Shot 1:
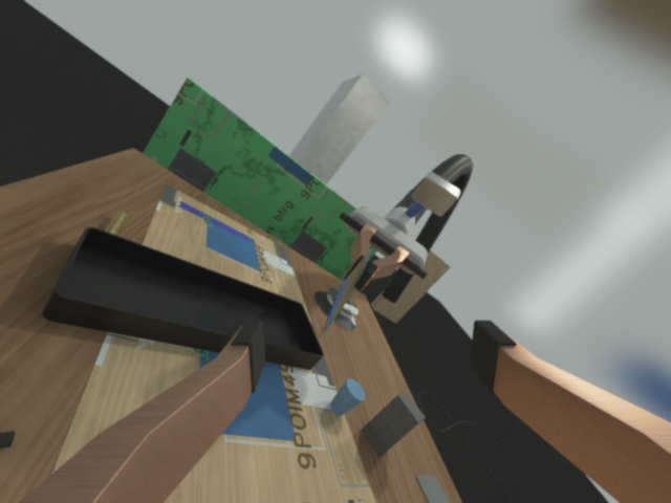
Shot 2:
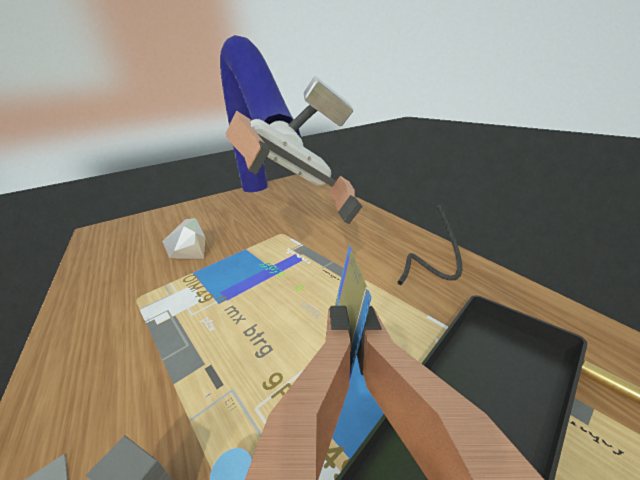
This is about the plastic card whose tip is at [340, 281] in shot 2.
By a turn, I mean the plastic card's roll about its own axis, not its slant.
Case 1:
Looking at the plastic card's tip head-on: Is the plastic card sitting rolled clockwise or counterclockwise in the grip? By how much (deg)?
11.7° counterclockwise

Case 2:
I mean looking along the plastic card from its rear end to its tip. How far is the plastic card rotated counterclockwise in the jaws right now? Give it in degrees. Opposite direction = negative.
-11.7

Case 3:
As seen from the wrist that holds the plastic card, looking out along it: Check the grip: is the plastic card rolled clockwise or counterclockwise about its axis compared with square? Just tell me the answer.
clockwise
